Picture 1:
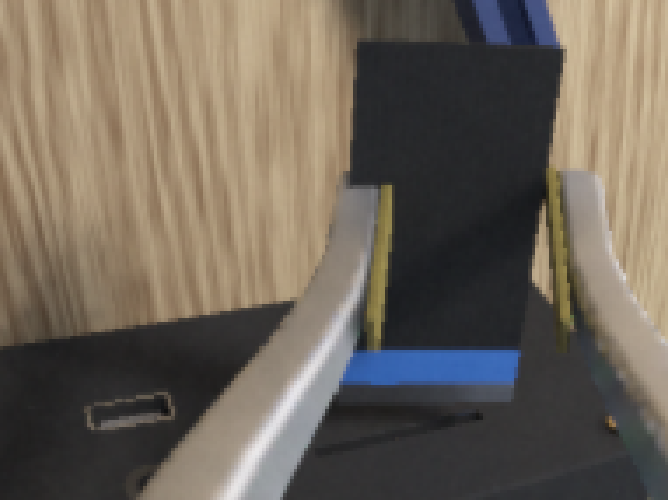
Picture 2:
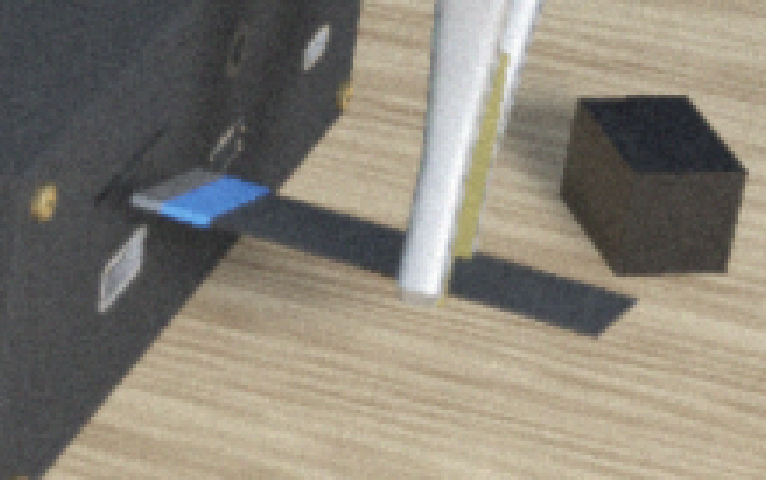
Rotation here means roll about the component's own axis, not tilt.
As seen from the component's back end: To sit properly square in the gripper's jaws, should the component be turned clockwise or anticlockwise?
Clockwise
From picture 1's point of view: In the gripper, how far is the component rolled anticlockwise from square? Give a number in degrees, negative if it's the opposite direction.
+8
